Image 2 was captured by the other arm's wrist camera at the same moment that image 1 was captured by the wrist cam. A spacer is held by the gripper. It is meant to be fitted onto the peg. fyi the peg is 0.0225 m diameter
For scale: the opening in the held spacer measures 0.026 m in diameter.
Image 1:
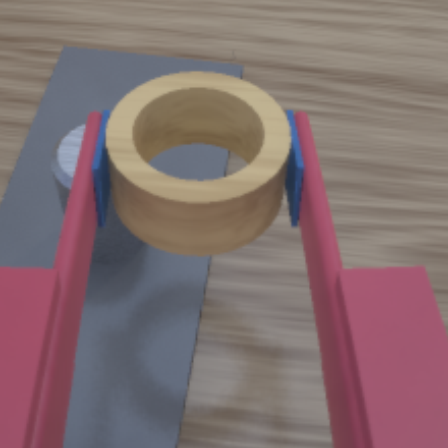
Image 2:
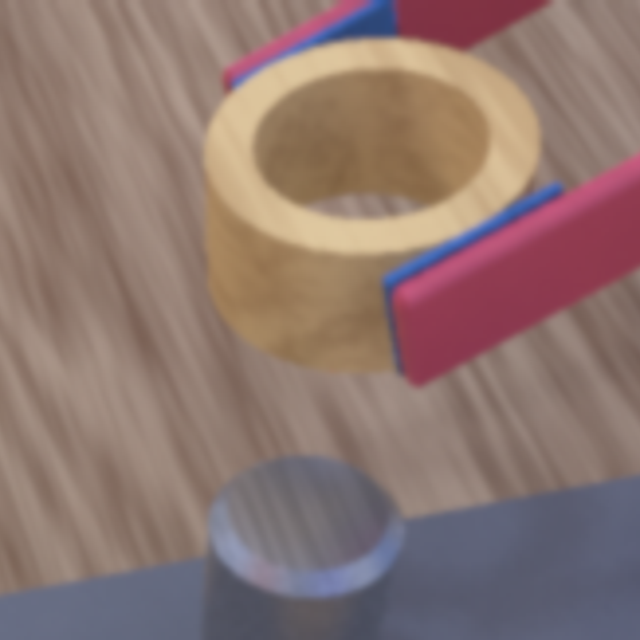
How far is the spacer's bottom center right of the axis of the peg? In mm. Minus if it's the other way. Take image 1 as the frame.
22
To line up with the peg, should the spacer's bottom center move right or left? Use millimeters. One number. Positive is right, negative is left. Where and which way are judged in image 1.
-22
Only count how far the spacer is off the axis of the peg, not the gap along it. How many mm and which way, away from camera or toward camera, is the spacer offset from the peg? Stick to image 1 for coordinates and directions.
21 mm toward the camera.
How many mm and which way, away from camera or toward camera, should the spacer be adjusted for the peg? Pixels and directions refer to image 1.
21 mm away from the camera.
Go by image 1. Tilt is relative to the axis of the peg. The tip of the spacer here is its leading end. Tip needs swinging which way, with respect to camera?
Away from the camera.
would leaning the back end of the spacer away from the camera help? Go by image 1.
no
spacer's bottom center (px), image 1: (197, 187)
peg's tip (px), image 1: (95, 151)
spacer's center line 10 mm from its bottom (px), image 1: (198, 154)
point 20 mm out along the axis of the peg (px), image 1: (85, 93)
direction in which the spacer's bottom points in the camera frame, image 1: [-0.01, 0.72, 0.70]
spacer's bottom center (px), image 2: (362, 266)
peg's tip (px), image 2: (307, 511)
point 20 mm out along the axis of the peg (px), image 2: (328, 373)
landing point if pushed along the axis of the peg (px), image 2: (351, 336)
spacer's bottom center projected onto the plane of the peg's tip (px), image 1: (197, 214)
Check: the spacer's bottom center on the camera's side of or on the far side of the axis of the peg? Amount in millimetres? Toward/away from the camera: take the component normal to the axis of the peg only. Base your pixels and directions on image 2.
30 mm to the far side
